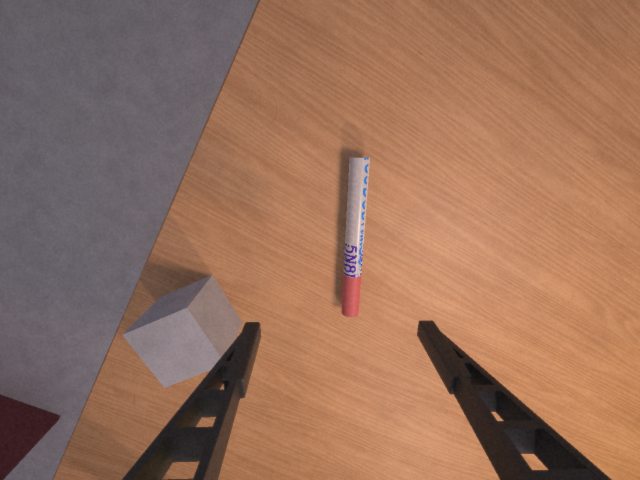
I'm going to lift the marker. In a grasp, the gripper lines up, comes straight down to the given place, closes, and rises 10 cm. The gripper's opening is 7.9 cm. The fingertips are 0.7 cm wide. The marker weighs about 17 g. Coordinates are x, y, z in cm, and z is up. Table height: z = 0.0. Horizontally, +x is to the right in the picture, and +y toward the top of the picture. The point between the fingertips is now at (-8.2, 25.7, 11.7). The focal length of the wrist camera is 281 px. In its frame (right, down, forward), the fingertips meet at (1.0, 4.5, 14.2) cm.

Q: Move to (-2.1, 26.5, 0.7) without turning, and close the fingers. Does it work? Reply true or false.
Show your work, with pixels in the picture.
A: Open fingertips: (352, 243) and (442, 242)
Their height above the table: 0.7 cm
Way in: a finger hits the marker at (353, 250).
Answer: false
